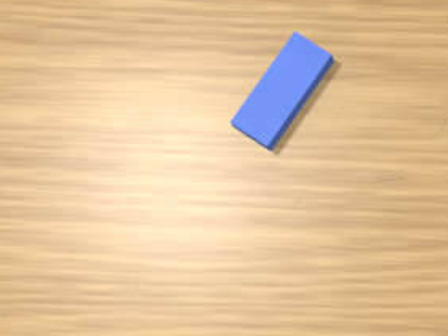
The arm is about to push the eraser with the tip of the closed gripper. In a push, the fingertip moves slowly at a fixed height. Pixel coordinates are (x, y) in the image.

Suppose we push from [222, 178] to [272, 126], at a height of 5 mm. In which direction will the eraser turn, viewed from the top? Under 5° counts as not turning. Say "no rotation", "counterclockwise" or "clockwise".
counterclockwise
